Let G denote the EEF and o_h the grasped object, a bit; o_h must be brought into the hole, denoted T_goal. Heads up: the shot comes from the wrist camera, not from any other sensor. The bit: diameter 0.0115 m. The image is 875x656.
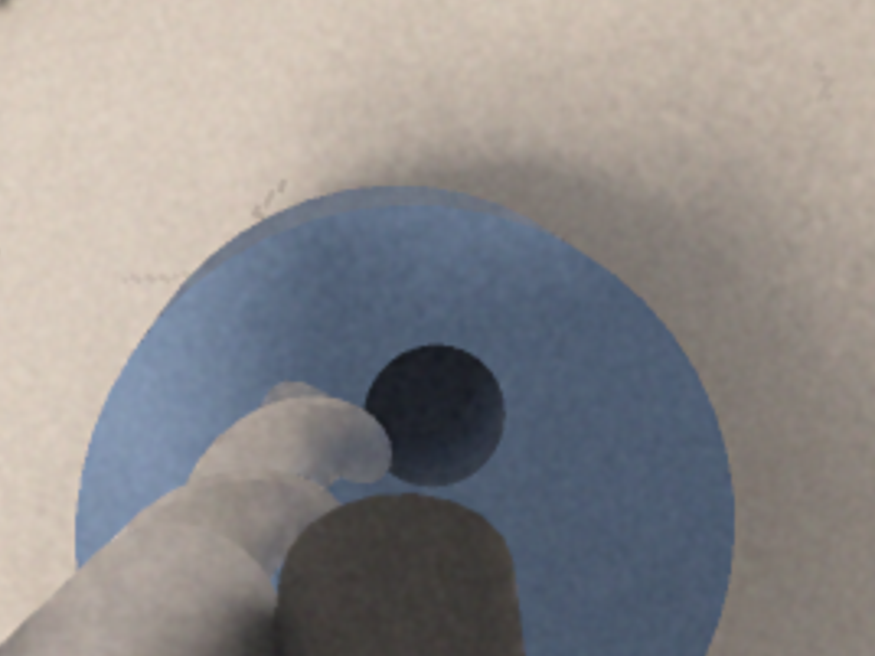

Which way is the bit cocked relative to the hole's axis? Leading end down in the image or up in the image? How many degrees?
0°
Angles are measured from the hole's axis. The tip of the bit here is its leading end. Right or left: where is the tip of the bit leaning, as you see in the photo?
right
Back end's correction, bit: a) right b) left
a
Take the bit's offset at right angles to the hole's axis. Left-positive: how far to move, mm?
-9.2 mm
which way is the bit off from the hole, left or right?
left
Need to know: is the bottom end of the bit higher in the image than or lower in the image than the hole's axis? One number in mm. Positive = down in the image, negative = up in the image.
-0.4
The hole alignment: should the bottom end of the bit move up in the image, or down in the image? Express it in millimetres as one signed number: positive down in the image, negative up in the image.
0.4
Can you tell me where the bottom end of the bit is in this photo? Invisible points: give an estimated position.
(327, 432)
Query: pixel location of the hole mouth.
(434, 416)
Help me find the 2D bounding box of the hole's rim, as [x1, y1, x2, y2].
[363, 344, 505, 487]
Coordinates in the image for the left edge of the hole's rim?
(363, 416)
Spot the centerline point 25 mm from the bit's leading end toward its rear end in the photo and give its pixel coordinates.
(283, 491)
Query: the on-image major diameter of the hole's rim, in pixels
145
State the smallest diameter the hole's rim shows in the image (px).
139
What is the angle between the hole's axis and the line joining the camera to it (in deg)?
10
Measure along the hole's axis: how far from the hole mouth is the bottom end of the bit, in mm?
Unclear from nearly end-on: probably 4 to 22 mm. A side view would settle it.
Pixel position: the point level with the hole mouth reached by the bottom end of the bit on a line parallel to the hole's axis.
(326, 411)
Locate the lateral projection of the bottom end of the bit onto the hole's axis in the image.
(441, 437)
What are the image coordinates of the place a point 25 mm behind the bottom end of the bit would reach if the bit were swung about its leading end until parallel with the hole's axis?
(328, 492)
